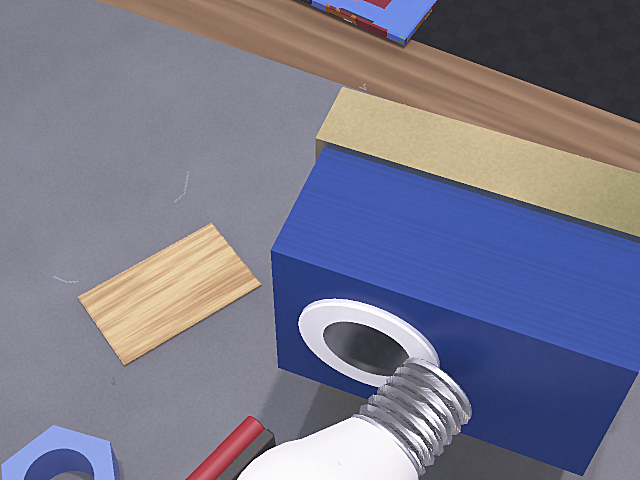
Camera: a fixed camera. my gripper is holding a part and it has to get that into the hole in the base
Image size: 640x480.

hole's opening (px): [366, 349]
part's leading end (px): [438, 388]
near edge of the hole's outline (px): [373, 327]
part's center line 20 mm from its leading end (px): [371, 463]
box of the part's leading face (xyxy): [407, 357, 471, 417]
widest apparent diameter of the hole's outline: 94 px
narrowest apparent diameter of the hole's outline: 44 px
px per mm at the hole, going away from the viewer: 2.4
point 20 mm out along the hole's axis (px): [329, 438]
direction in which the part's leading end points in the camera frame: [0.66, -0.63, 0.41]
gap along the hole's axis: 2.8 mm
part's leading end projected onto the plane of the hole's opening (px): [443, 376]
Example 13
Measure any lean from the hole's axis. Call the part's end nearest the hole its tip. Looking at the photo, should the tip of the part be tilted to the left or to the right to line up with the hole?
To the left.
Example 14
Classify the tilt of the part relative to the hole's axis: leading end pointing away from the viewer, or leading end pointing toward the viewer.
toward
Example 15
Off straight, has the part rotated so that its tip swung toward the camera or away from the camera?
Toward the camera
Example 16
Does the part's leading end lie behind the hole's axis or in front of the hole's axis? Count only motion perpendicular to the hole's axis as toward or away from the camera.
in front
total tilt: 19.8°
